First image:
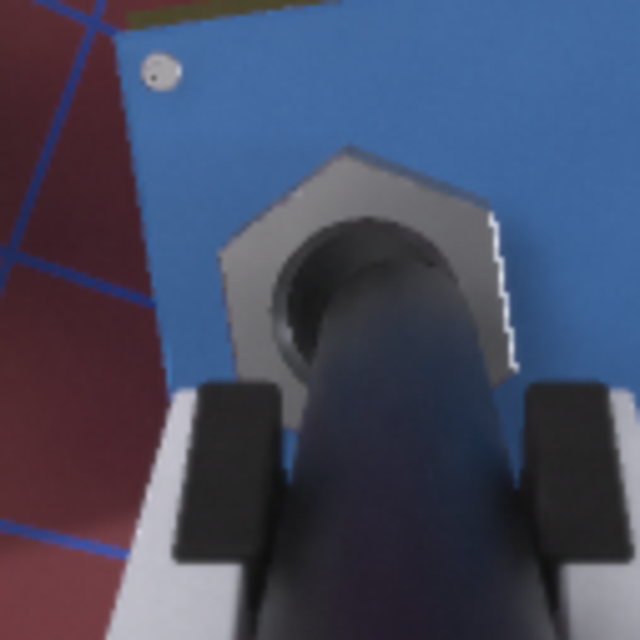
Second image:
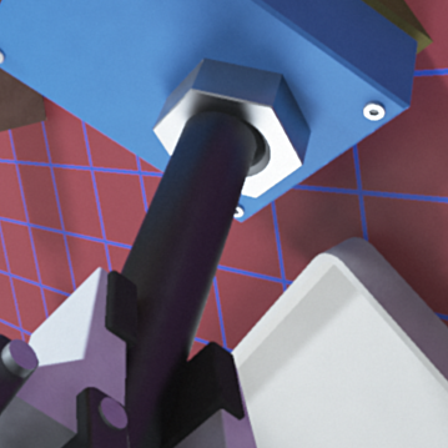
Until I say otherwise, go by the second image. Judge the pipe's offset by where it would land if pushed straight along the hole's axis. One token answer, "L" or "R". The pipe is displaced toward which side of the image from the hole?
L

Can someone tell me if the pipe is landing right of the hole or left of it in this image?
It's landing left of it.

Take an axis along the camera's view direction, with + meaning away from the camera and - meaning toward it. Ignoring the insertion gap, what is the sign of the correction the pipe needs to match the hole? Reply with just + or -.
+

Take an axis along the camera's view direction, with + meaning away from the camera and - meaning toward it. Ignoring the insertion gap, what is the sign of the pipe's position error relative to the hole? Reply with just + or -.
-
